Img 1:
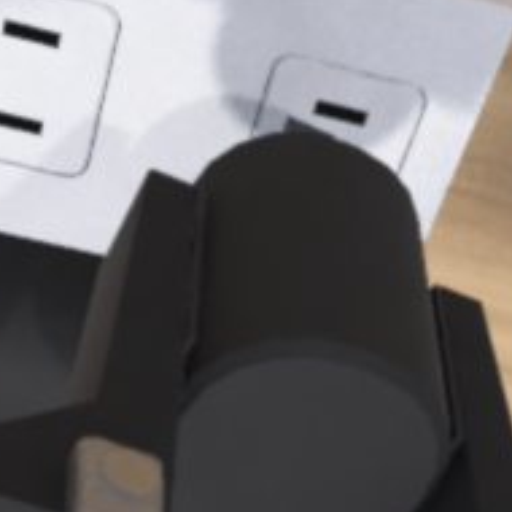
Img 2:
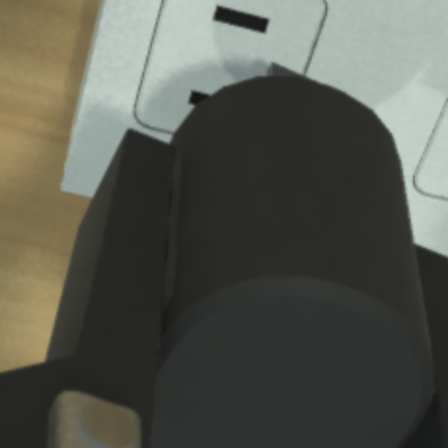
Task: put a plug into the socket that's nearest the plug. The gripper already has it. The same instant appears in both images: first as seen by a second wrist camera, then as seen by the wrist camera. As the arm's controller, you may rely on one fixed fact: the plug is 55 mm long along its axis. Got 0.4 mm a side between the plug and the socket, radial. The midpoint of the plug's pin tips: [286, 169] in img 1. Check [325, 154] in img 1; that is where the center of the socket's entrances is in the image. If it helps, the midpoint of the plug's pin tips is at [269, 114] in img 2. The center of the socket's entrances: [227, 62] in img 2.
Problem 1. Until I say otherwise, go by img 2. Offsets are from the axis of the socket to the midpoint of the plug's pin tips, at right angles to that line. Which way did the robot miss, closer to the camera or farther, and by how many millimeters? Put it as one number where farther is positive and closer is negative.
+3 mm
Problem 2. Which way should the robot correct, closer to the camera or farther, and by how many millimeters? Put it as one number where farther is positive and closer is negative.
-3 mm
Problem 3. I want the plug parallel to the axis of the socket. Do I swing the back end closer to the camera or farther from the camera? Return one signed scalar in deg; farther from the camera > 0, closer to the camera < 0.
0
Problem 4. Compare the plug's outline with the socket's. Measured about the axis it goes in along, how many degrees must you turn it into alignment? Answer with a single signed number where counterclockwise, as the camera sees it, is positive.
+10 degrees
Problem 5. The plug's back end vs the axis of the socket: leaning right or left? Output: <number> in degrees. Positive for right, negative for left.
0
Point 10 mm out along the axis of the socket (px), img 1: [328, 196]
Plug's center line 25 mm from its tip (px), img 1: [288, 289]
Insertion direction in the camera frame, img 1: [-0.02, -0.64, 0.77]
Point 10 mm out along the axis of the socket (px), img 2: [227, 102]
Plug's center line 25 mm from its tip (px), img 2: [272, 231]
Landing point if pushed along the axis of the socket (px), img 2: [268, 81]
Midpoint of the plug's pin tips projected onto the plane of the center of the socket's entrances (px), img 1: [285, 135]
